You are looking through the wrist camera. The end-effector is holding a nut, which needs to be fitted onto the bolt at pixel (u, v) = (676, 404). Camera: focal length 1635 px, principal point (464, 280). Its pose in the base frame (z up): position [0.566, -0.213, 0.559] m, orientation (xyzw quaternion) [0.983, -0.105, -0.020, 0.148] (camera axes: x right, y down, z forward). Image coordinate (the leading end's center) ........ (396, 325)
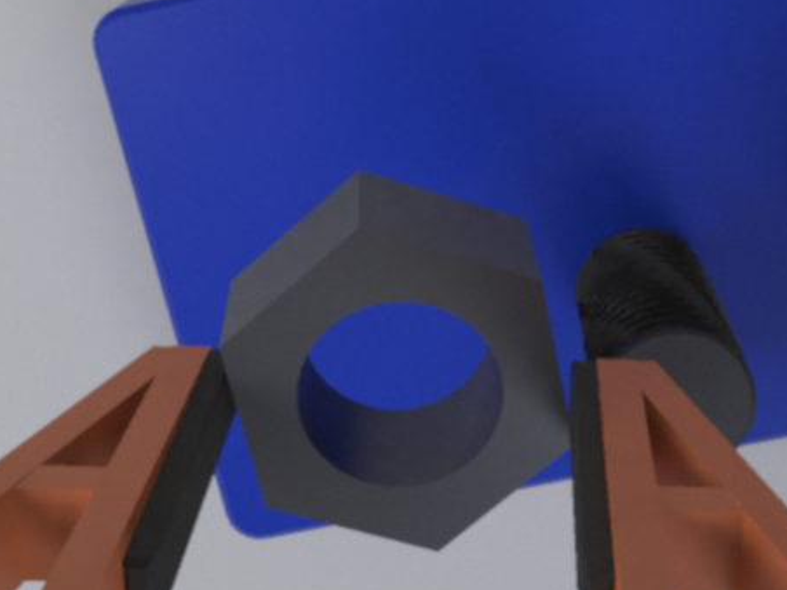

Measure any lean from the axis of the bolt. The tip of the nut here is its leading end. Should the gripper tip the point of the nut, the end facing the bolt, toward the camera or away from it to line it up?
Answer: Away from it

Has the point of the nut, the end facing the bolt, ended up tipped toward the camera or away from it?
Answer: Toward the camera

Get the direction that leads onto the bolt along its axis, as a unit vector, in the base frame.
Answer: [0.00, 0.00, -1.00]
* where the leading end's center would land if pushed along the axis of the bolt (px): (403, 282)
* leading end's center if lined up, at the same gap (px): (693, 456)

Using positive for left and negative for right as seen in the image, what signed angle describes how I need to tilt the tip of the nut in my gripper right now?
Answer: -3°

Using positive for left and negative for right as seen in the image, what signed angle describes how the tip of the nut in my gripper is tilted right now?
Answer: 3°

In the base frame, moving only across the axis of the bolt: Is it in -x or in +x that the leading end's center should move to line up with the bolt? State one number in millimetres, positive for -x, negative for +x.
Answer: -23.1
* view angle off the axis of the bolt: 23 degrees

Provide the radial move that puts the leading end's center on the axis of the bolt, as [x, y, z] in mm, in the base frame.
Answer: [23.1, -17.6, 0.0]
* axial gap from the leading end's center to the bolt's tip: 12.6 mm
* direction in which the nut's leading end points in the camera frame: [-0.06, -0.39, 0.92]

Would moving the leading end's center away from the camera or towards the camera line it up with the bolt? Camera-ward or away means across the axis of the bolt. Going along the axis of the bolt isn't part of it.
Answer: away

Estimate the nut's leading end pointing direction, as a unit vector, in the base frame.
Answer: [-0.04, 0.11, -0.99]
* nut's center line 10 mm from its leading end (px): (399, 376)
